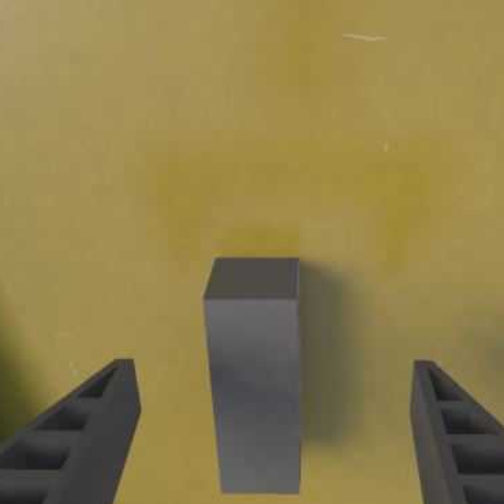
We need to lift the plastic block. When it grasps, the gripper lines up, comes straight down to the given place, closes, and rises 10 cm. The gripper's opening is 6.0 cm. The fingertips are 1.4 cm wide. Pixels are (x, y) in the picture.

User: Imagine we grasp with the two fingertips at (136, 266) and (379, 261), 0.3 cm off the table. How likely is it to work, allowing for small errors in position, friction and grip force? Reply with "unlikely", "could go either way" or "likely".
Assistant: likely
